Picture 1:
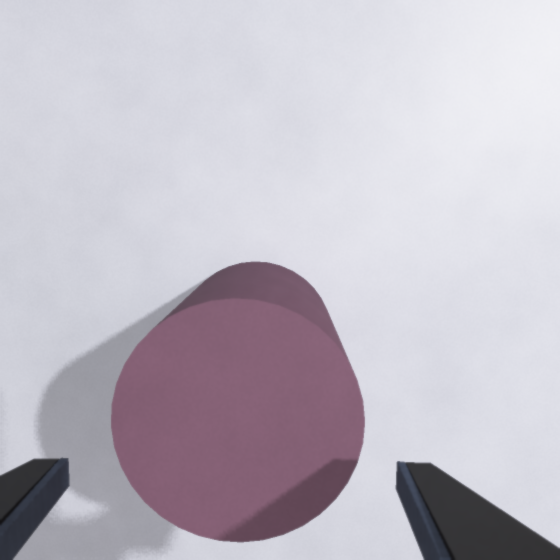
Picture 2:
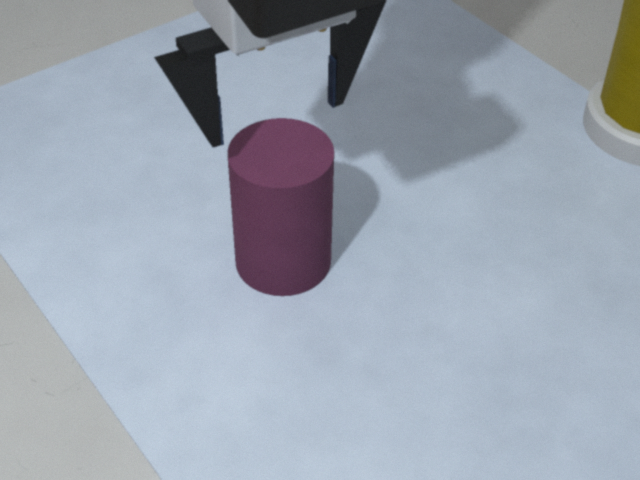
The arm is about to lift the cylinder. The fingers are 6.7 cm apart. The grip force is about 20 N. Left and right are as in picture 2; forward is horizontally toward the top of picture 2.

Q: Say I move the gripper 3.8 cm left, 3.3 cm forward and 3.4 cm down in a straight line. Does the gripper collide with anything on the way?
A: No
